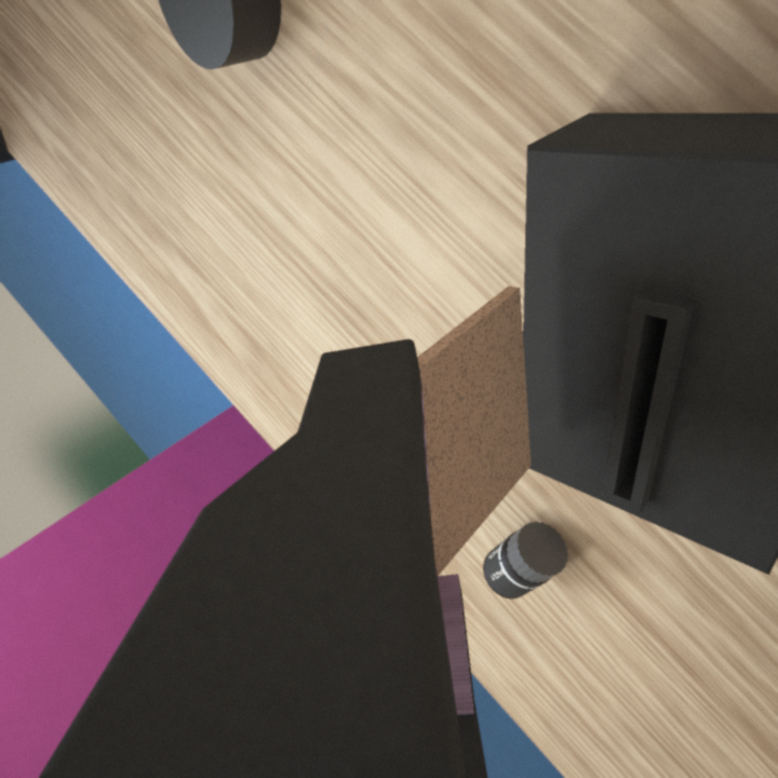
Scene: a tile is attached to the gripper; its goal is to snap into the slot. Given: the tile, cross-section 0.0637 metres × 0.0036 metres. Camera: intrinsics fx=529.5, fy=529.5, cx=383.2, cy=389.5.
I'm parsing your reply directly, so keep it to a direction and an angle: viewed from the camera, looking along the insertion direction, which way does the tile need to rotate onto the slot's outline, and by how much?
clockwise 5°
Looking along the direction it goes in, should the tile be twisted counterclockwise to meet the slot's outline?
No.
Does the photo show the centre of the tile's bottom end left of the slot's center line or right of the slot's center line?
left
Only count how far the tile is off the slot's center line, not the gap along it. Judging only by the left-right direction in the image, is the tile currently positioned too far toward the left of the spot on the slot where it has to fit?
Yes
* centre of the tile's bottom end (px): (521, 384)
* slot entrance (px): (637, 419)
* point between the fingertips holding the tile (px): (403, 495)
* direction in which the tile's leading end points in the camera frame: [0.66, -0.52, 0.55]
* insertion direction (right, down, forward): [0.66, -0.52, 0.55]
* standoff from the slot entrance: 9.3 mm
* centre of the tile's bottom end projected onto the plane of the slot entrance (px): (536, 369)
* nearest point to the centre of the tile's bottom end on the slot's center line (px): (623, 437)
